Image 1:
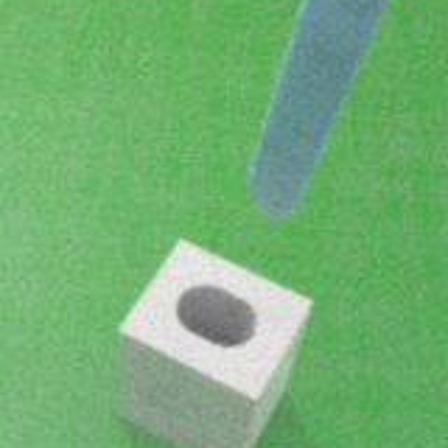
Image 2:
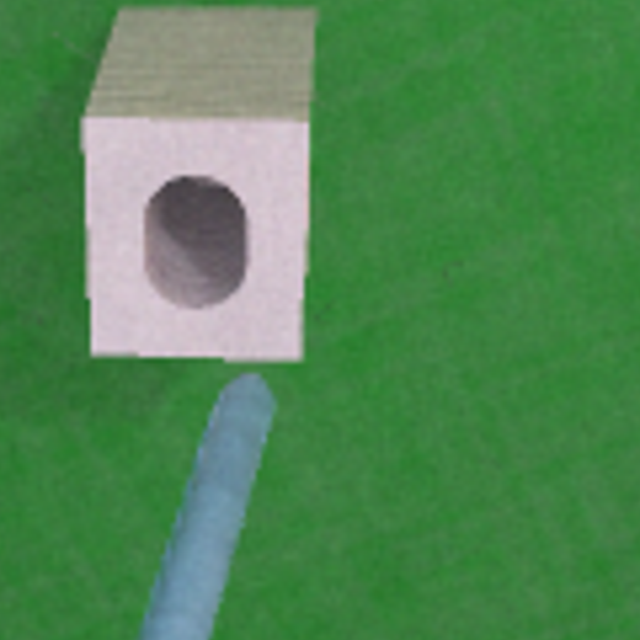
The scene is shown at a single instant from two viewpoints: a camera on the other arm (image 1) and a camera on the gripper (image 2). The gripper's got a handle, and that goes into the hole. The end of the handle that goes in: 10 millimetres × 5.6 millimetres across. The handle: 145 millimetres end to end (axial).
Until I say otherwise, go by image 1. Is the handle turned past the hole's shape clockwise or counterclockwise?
clockwise
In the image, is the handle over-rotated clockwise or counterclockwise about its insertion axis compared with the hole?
clockwise
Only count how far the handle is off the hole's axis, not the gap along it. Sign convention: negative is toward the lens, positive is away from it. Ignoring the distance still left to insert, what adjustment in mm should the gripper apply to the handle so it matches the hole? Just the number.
-5.9
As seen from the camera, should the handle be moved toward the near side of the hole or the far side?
near
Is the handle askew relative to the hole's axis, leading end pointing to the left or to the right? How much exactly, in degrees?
4° left
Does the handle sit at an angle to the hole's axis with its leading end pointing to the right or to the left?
left
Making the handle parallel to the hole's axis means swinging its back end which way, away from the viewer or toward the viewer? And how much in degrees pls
9° away
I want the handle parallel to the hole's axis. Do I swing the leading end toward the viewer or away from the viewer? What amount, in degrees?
9° toward
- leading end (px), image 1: (268, 202)
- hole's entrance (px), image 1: (216, 315)
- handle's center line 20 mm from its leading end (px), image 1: (293, 136)
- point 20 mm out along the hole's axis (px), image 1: (226, 254)
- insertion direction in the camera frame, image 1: [0.01, 0.55, 0.83]
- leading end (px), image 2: (246, 396)
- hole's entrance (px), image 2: (195, 243)
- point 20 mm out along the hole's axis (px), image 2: (180, 325)
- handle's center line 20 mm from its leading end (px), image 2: (207, 522)
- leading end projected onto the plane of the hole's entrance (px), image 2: (259, 271)
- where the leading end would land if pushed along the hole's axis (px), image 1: (248, 295)
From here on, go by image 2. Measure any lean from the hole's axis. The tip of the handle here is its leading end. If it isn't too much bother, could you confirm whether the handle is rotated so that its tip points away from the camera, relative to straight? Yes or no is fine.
No
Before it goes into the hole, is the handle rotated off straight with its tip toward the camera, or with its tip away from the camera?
It's rotated with its tip toward the camera.
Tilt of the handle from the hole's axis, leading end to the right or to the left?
right
